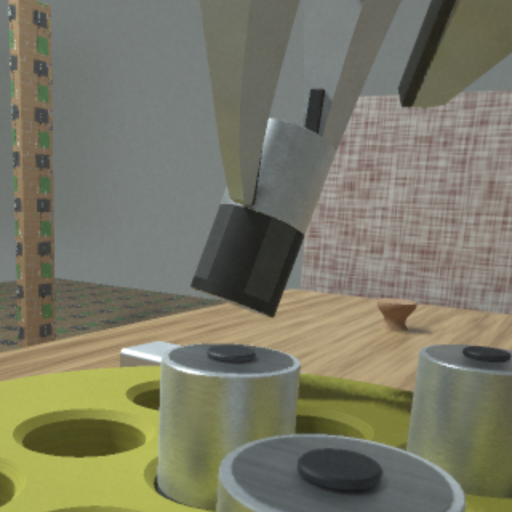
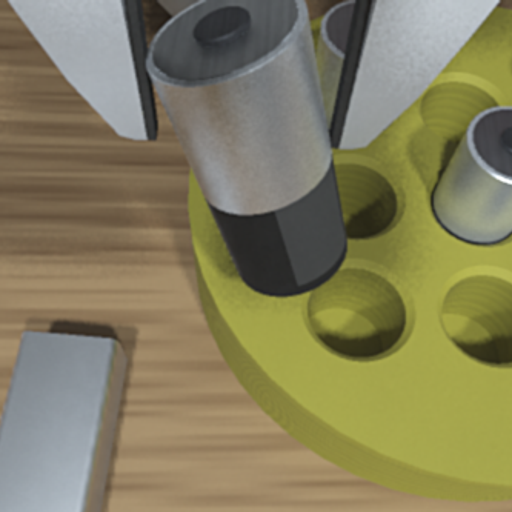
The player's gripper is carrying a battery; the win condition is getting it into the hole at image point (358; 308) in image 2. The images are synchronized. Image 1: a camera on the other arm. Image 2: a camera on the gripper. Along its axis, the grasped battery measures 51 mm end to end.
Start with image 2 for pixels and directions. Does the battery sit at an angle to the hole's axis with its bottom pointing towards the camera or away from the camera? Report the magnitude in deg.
Towards, 4 degrees
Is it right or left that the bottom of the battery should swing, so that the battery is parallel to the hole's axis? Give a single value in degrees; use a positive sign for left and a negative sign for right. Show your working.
Bottom at (291, 253)
50 mm back along its center line: (223, 31)
If it were straight, that would be at (328, 57)
The difference has a component of 114.5 px left
At about 6.68 px/mm, that's 114.5 / 6.68 = 17.1 mm
Its rear end leans asin(17.1 / 50) = 20° that way, so its bottom points right
Answer: 20
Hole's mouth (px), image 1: (183, 394)
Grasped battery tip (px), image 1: (231, 303)
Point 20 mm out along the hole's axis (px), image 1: (186, 322)
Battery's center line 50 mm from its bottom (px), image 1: (293, 138)
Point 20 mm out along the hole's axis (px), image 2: (377, 269)
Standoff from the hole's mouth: 23.3 mm
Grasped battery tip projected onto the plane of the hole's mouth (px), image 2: (282, 301)
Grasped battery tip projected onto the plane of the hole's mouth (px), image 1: (227, 380)
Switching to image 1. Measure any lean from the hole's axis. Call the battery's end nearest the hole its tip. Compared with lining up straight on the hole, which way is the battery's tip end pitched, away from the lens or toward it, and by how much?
Toward the lens, 10°
